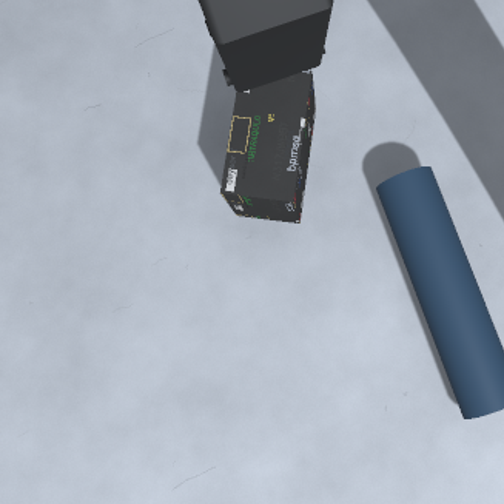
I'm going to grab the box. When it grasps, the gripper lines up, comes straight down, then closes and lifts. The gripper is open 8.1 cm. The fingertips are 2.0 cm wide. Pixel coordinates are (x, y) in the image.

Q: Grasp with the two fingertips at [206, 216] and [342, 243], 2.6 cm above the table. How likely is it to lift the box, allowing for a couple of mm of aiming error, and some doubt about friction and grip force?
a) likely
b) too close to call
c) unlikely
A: c
